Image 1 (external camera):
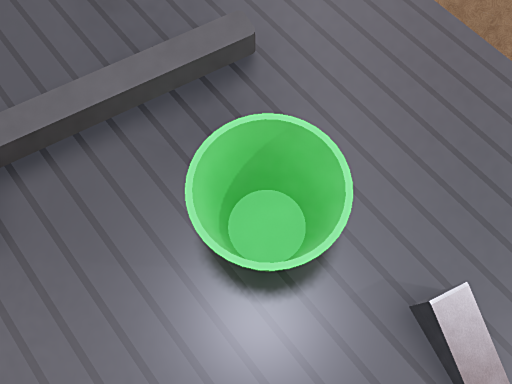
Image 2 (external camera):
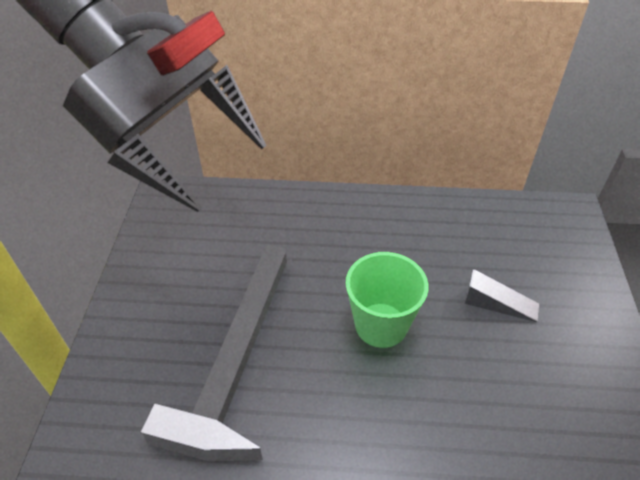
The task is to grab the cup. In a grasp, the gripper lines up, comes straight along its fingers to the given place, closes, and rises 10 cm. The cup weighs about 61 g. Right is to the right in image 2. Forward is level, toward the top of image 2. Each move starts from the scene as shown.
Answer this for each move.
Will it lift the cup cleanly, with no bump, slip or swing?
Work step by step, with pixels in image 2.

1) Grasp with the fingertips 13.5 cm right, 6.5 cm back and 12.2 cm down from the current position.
Open fingertips: [341, 335] and [385, 268]
Their height above the table: 3.0 cm
Way in: clear.
The fingers overlap it by 1.9 cm from their tips.
They meet a corner or a slope.
That's too steep for friction to hold.
Answer: No

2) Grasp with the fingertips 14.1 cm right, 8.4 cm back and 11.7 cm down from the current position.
Open fingertips: [347, 348] and [392, 278]
Their height above the table: 3.6 cm
Way in: clear.
The fingers overlap it by 4.2 cm from their tips.
Width at the pads: 6.7 cm
Once gripped, the pads press on it about 15° from head-on.
Weight: about 61 g
Center of mass: [383, 306]
The pads can hold that.
Answer: Yes
